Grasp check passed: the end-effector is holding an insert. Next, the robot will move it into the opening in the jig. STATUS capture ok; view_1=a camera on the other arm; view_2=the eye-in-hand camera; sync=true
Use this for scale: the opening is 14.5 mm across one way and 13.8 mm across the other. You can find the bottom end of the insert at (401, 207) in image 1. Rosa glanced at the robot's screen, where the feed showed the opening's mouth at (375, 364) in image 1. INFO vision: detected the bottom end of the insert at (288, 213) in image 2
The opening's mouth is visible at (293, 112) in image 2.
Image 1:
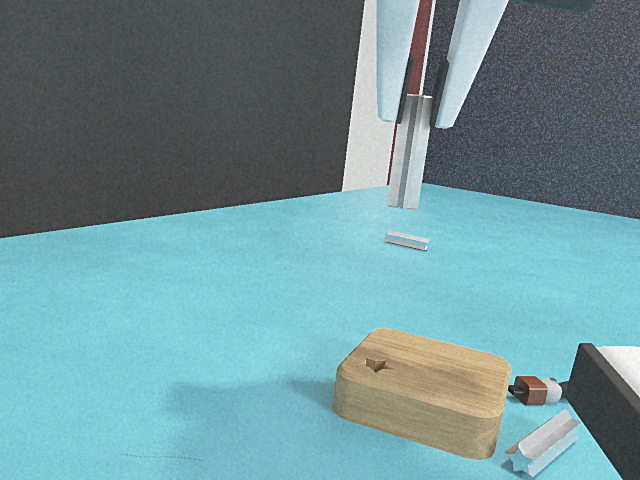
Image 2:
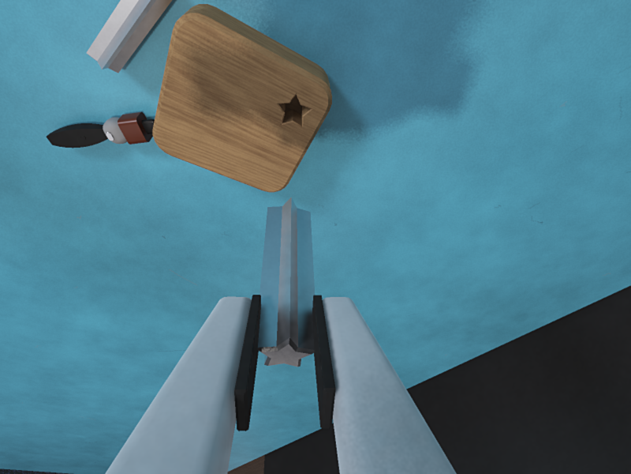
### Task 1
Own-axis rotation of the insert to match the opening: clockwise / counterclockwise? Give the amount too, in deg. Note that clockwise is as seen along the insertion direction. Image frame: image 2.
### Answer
1° counterclockwise
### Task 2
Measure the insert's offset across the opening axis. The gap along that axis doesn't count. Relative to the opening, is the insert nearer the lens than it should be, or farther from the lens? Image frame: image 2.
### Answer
Farther
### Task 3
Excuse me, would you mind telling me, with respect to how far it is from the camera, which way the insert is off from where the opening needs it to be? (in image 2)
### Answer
Too far from the camera
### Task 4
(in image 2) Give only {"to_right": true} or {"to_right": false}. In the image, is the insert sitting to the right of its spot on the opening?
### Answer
{"to_right": false}
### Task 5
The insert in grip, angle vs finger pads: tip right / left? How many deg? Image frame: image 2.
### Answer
0°
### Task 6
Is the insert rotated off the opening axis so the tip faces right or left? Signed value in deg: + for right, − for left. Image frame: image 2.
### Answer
0
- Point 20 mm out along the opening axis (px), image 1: (381, 320)
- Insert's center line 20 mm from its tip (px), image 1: (408, 158)
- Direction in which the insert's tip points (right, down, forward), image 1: [-0.11, 0.97, 0.22]
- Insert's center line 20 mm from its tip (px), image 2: (287, 264)
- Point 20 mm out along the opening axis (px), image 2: (293, 133)
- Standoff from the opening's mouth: 68.8 mm
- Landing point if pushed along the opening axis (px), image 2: (290, 113)
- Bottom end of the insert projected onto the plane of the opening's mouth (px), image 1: (379, 363)
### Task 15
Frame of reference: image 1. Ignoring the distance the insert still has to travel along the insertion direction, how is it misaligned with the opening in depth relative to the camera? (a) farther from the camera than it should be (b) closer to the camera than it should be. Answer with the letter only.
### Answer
a
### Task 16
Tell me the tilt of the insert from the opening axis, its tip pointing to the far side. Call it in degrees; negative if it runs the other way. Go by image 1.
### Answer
0
